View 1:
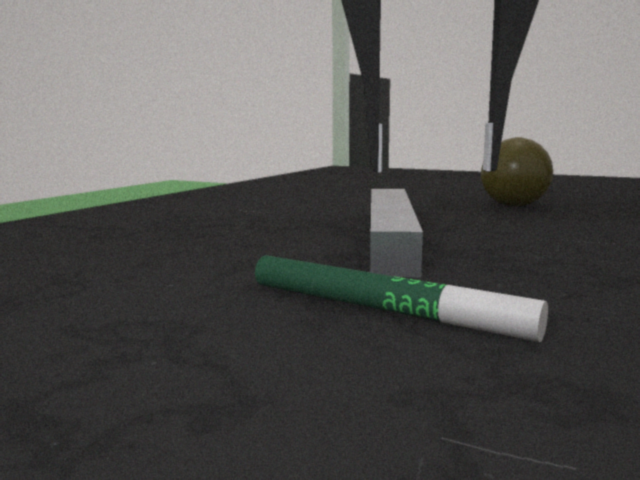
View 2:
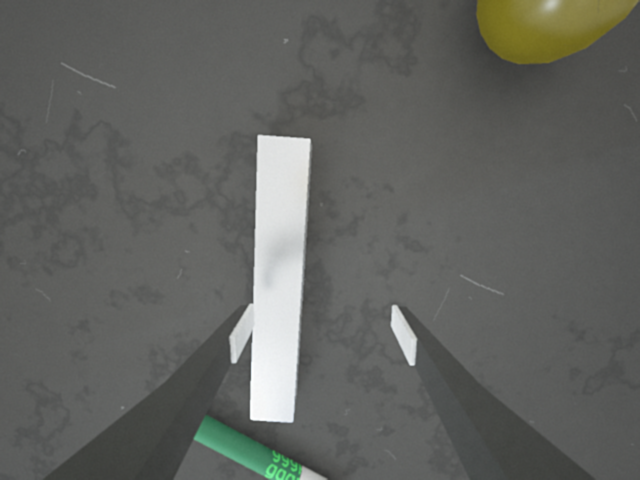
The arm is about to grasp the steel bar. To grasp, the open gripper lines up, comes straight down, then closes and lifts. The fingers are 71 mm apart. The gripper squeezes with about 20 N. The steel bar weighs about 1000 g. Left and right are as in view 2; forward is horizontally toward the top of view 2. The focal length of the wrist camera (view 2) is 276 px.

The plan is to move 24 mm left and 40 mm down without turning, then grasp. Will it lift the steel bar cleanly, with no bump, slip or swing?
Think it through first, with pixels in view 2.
Open fingertips: (232, 286) and (340, 287)
Their height above the table: 10 mm
Way in: clear.
The fingers overlap it by 16 mm from their tips.
Width at the pads: 28 mm
Once gripped, the pads press on it head-on.
Weight: about 1000 g
Center of mass: (280, 286), 2 mm horizontally from the middle of where it's gripped
The pads can hold that.
Answer: Yes

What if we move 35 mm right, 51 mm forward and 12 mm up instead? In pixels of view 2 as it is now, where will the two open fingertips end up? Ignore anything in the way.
(322, 219) and (486, 220)

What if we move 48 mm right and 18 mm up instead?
(350, 333) and (509, 335)
